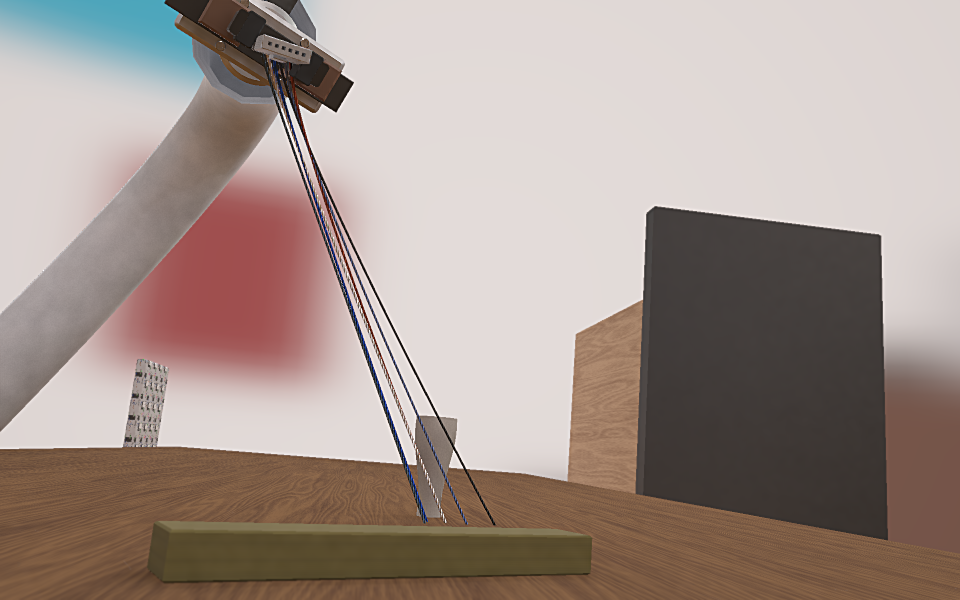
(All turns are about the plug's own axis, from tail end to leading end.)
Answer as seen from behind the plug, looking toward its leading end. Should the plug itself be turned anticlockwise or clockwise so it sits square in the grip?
Anticlockwise

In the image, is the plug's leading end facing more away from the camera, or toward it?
Toward

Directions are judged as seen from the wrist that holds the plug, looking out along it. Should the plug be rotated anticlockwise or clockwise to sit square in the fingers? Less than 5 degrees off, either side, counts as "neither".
Anticlockwise

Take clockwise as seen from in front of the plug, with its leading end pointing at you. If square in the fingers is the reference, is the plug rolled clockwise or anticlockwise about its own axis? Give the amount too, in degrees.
Anticlockwise, 15 degrees
